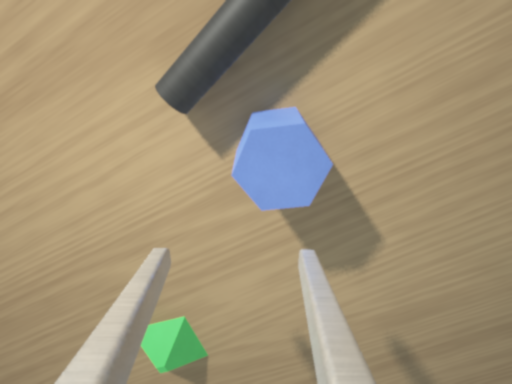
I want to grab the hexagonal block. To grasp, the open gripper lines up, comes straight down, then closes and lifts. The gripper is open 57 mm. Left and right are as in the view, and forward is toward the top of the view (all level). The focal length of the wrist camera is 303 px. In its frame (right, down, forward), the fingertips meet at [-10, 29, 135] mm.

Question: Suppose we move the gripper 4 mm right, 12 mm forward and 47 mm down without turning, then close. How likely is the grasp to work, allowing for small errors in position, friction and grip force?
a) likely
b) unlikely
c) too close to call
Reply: b

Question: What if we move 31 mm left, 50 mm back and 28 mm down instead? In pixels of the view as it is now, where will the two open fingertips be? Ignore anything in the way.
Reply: [142, 292] and [237, 293]

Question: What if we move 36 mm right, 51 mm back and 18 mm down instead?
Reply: [253, 308] and [353, 309]
